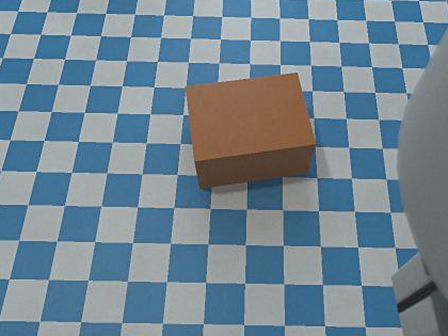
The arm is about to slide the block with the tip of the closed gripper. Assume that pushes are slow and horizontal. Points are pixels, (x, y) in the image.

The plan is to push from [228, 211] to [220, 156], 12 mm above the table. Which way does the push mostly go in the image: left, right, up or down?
up

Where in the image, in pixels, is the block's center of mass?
[248, 131]

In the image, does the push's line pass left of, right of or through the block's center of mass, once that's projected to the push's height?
Left of it

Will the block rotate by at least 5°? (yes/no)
yes
